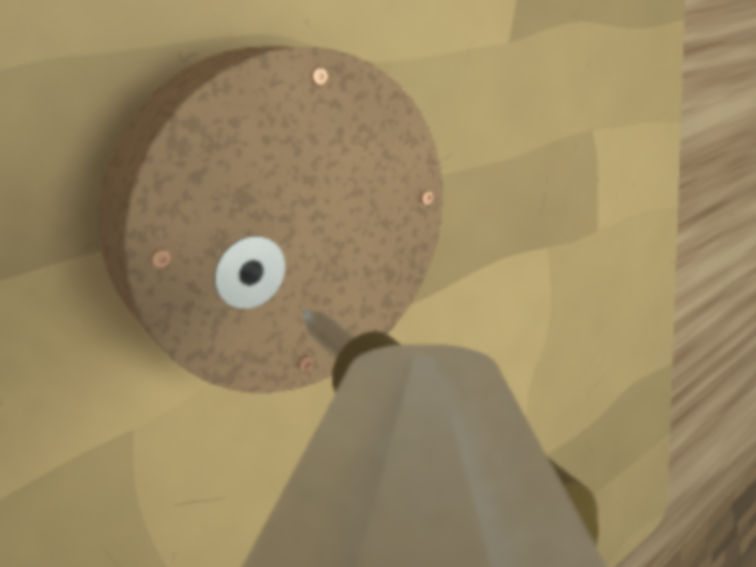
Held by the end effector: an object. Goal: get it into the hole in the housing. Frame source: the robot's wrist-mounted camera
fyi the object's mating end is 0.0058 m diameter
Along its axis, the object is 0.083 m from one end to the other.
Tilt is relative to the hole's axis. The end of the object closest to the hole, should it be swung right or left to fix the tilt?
It should be swung left.

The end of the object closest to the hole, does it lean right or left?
It leans right.
